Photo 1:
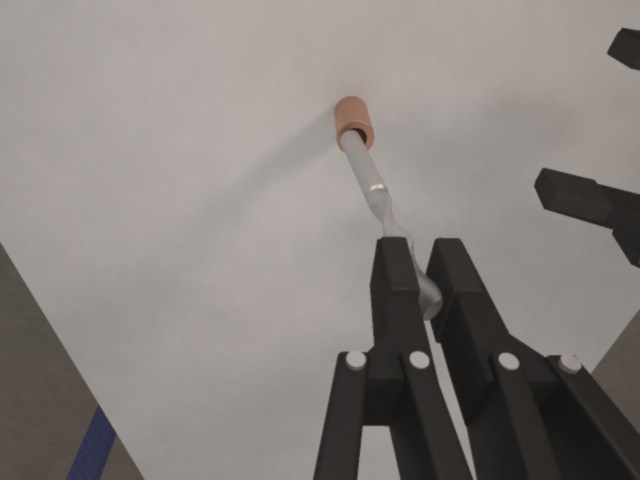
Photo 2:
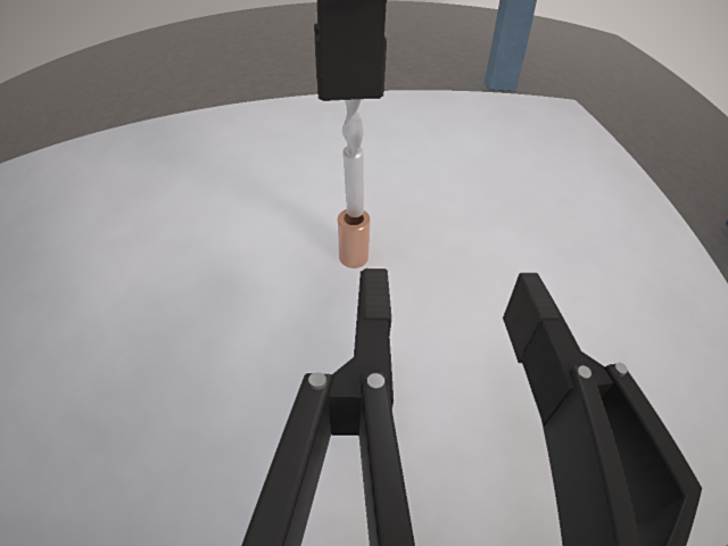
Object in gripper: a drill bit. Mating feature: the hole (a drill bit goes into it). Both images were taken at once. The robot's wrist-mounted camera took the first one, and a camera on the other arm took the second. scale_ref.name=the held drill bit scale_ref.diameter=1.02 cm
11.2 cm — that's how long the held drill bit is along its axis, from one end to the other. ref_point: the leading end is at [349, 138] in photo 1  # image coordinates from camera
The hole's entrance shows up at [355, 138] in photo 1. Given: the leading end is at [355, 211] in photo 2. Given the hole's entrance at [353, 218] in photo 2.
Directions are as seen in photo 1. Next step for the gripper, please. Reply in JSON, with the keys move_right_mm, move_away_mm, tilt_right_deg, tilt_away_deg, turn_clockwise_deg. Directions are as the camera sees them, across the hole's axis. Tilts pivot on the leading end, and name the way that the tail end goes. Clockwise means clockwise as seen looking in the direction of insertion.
{"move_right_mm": 2.9, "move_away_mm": 1.9, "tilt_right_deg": -9, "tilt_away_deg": -5, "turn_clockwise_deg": 0}
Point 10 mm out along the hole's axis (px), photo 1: [357, 147]
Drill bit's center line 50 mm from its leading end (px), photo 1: [377, 195]
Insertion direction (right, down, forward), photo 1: [-0.01, -0.63, 0.78]
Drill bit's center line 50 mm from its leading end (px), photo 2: [353, 150]
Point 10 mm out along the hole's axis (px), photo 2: [353, 205]
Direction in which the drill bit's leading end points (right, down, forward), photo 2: [0.00, 0.47, 0.88]
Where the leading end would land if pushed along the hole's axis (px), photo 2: [355, 214]
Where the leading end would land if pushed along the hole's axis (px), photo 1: [349, 136]
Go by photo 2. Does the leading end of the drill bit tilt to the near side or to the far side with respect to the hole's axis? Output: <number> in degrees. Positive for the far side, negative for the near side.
10
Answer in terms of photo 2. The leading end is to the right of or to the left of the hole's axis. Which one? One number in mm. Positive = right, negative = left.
1
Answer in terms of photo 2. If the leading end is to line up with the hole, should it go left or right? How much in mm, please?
Left, 1 mm
